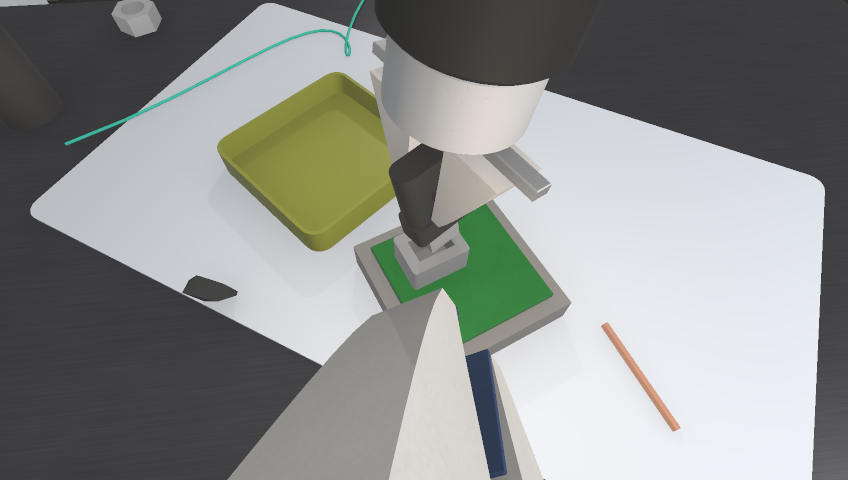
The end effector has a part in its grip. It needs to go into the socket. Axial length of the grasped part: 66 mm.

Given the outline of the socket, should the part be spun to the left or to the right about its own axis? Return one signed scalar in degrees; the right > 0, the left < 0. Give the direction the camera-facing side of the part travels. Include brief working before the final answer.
Across its tip, its midline runs from [426, 247] to [452, 227]
Matched to the socket, that would run from [425, 245] to [454, 229]
So it's rolled about 11° to the right
Final answer: -11
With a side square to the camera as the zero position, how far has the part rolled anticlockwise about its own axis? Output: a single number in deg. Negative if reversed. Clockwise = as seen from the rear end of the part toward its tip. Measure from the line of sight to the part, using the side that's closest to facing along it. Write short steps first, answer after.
Across its tip, its midline runs from [426, 247] to [452, 227]
Square to the camera, that would run from [423, 240] to [456, 233]
So it's rolled about 30° anticlockwise
Final answer: 30
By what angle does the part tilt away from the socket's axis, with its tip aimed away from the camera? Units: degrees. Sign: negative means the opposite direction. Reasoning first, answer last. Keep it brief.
If it were straight, the part would be seen about 32° from end-on
It's seen about 34° from end-on
Its rear end leans 34 - 32 = 2° further from the camera, so its tip points nearer to the camera
Final answer: -2
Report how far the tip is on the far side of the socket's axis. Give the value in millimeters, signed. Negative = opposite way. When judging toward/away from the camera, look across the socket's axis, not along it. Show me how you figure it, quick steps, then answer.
Tip at [439, 237], socket at [431, 243]
Gap along the axis ≈ 1.8 mm
Pushed straight in, it lands at [439, 238]
Its miss has a component of 5.1 px further from the camera
Scale that way ≈ 1.5 px/mm
Offset = 5.1 / 1.5 = 3.4 mm
Final answer: 3.4
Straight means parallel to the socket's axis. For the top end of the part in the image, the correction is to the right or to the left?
right
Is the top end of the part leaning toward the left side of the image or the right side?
Left side
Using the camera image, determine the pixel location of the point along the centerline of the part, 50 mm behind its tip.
[427, 180]
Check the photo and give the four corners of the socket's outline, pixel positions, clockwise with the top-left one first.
[407, 242], [442, 226], [454, 245], [419, 261]
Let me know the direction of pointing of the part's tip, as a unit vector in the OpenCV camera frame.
[0.15, 0.54, 0.83]
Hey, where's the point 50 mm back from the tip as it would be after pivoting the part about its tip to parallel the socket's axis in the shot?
[443, 181]
